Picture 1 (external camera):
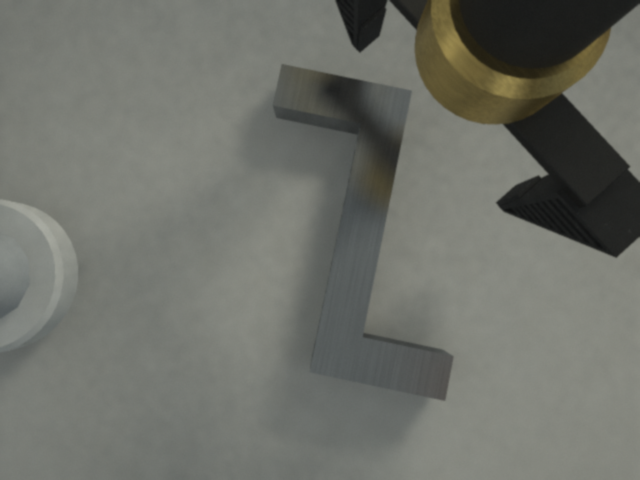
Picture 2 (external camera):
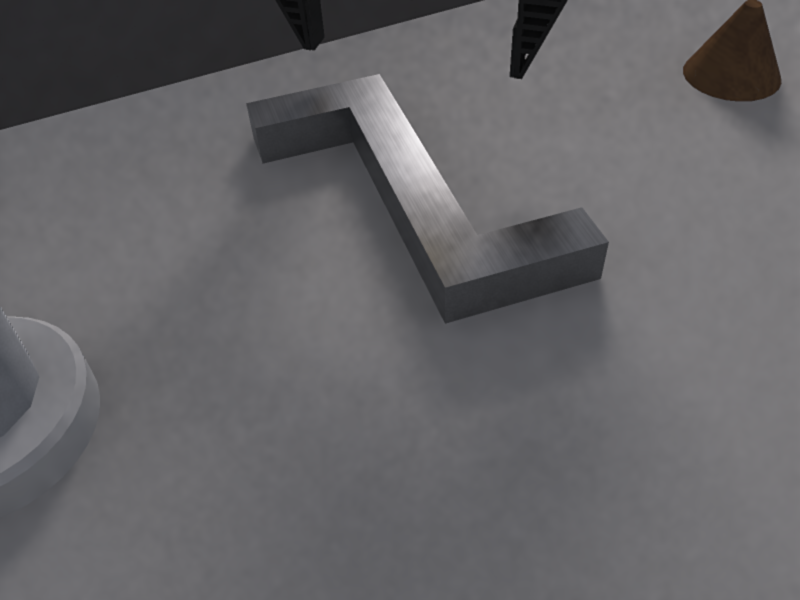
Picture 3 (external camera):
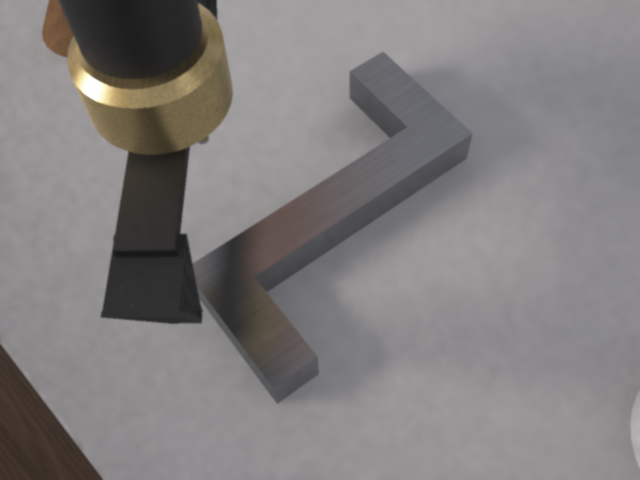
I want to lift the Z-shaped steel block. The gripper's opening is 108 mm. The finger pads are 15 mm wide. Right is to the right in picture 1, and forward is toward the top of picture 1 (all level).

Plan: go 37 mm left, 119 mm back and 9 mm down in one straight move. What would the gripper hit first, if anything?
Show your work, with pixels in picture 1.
Path of the gripper's tip: [436, 118] to [368, 341]
Height above the table: 42 mm to 33 mm
Nothing is in the way.
Answer: Nothing
